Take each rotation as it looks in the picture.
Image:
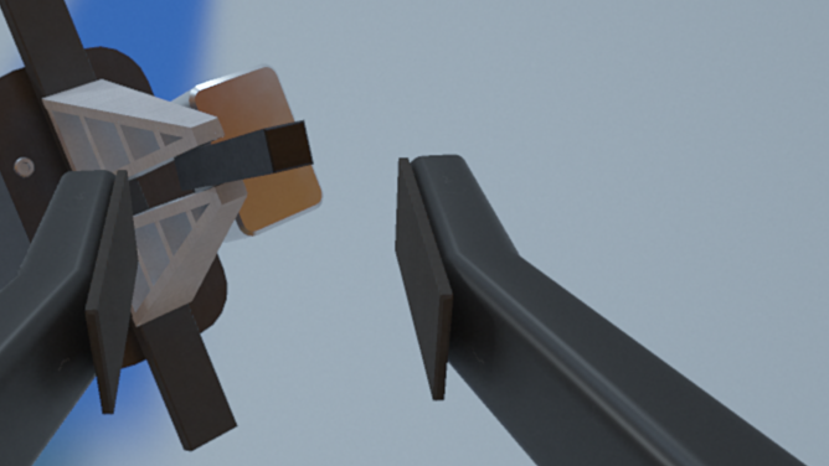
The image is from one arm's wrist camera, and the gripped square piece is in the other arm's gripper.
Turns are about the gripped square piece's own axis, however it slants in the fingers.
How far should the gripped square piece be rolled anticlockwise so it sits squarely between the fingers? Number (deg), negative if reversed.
8
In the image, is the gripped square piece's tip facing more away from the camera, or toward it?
Toward
